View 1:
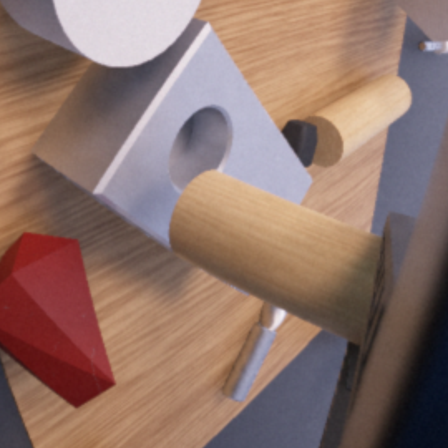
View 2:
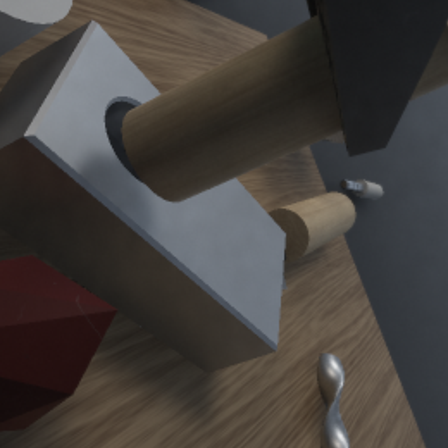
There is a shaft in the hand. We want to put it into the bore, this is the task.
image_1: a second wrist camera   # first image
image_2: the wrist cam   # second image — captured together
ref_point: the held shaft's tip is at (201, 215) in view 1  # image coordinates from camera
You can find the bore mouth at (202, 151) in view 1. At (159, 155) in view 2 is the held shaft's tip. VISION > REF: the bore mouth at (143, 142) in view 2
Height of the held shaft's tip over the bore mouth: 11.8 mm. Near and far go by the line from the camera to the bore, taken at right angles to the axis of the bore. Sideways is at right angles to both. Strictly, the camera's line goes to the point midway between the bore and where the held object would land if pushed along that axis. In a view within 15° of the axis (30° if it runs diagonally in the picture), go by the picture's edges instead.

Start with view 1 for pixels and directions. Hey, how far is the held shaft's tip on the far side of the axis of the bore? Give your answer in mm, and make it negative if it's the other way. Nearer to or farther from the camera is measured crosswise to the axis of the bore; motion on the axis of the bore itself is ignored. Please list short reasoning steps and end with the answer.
View 1: tip at (201, 215), bore at (202, 151)
View 2: tip at (159, 155), bore at (143, 142)
Let g be the gap along the axis, d the offset away from view 1's camera, and s the offset downward in view 1
s ≈ 14.6 mm
In view 1 it looks 5.8 mm out along the axis: 0.81 g + 0.58 d - 0.03 s = 5.8
In view 2 it looks 4.1 mm across the axis (down is positive): 0.81 d + 0.59 s = 4.1
Solving: g = 11.7 mm, d = -5.6 mm
=> -5.6
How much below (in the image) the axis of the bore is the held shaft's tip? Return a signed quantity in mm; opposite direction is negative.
14.6
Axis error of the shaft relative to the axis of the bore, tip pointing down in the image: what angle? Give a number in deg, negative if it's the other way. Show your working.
Tip at (201, 215)
30 mm back along its center line: (308, 265)
If it were straight, that would be at (306, 267)
The difference has a component of 3.1 px up in the image
At about 4.54 px/mm, that's 3.1 / 4.54 = 0.7 mm
Its tail end leans asin(0.7 / 30) = 1° that way, so its tip points down in the image
=> 1
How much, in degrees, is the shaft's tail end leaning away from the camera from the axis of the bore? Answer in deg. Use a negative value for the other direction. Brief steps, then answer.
If it were straight, the shaft would be seen about 57° from end-on
It's seen about 58° from end-on
Its tail end leans 58 - 57 = 1° away from the camera, so its tip points towards the camera
=> 1
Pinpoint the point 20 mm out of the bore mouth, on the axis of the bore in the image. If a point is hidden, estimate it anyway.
(264, 178)
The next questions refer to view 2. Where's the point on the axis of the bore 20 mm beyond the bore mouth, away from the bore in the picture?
(206, 111)
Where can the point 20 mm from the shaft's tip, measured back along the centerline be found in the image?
(232, 121)
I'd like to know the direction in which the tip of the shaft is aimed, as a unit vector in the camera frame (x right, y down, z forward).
[-0.90, 0.34, 0.28]
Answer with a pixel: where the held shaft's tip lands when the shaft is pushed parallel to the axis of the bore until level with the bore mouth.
(120, 174)
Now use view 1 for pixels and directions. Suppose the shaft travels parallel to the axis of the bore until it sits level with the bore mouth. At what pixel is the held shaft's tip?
(166, 196)
